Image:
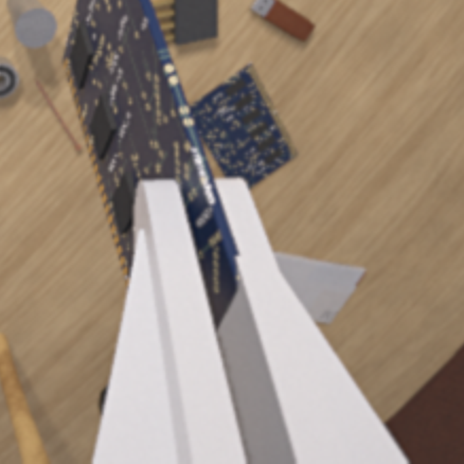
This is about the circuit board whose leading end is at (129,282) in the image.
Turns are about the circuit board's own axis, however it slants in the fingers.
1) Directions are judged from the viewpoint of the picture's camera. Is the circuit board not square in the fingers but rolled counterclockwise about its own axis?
Yes
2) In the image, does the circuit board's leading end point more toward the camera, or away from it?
Away
